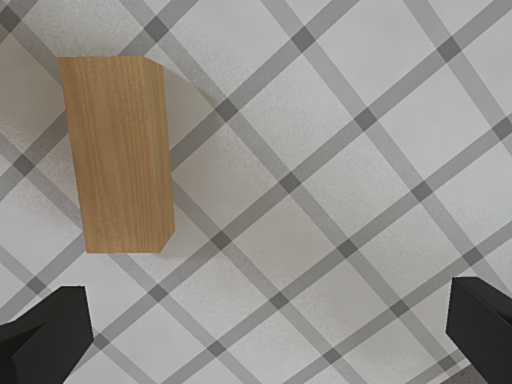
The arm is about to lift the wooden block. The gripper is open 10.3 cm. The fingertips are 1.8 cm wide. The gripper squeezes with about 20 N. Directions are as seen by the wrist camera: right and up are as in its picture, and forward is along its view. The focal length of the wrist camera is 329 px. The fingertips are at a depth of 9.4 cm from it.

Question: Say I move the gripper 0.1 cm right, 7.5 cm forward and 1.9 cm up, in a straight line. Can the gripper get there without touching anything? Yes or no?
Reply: No

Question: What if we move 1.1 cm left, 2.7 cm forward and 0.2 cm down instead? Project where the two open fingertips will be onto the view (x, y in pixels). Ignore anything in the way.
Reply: (95, 293) and (374, 286)

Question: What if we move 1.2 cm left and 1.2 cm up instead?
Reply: (47, 273) and (405, 264)

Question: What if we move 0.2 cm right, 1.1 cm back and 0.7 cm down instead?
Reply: (74, 355) and (480, 347)

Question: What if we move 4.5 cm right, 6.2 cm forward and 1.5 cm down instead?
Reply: (248, 296) and (466, 291)
